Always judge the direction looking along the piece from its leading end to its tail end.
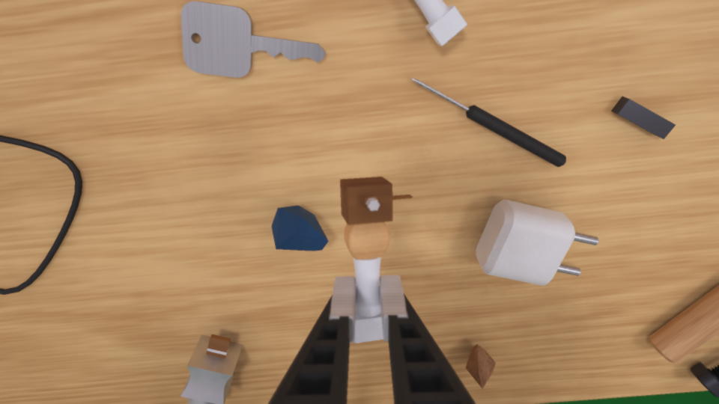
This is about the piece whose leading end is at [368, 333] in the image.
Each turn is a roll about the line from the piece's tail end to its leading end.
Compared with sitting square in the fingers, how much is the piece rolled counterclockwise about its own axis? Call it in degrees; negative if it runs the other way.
-12
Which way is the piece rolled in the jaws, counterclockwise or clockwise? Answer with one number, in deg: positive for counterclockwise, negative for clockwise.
-12
